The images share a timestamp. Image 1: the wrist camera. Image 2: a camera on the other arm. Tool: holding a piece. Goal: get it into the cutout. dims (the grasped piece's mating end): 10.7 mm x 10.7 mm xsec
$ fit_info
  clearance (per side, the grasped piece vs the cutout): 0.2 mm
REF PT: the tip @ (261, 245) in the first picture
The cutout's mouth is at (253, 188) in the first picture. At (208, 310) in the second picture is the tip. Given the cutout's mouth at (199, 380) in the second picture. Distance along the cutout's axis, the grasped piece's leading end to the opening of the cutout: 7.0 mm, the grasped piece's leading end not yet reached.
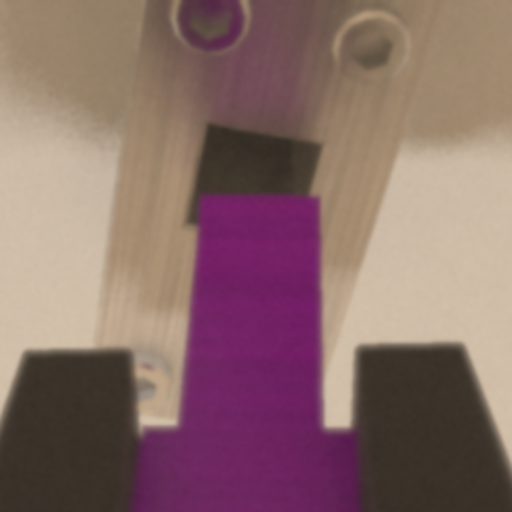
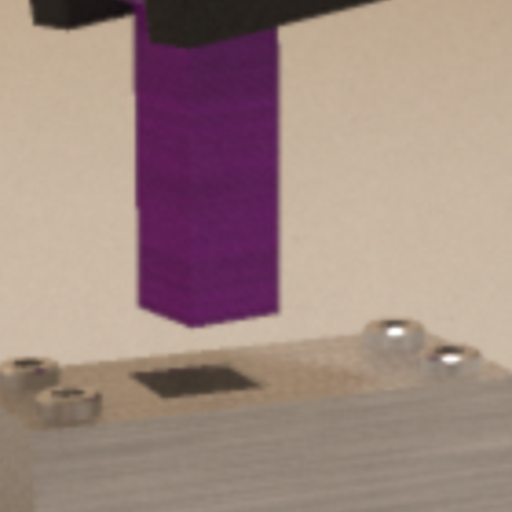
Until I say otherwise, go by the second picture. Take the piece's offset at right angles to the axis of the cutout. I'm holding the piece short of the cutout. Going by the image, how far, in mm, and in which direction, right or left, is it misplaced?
1.1 mm, right
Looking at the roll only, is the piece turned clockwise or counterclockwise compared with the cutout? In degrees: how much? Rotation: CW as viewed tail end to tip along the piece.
12° counterclockwise
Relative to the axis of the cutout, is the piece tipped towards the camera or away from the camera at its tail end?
towards
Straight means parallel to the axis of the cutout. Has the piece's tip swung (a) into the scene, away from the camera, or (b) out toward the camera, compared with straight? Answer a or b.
a
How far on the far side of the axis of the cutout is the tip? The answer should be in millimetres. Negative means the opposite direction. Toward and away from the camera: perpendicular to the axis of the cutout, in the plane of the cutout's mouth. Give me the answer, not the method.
1.4
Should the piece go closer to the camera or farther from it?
Closer
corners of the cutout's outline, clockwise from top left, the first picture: (207, 126), (323, 147), (296, 245), (186, 226)
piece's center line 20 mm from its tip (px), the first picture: (255, 386)
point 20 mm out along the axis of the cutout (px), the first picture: (256, 317)
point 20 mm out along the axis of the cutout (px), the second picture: (193, 189)
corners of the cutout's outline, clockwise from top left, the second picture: (131, 374), (229, 363), (267, 385), (166, 397)
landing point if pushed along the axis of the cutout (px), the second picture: (209, 376)
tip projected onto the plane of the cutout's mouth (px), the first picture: (259, 203)
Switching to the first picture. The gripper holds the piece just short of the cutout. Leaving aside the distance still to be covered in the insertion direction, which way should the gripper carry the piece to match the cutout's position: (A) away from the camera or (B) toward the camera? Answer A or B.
B
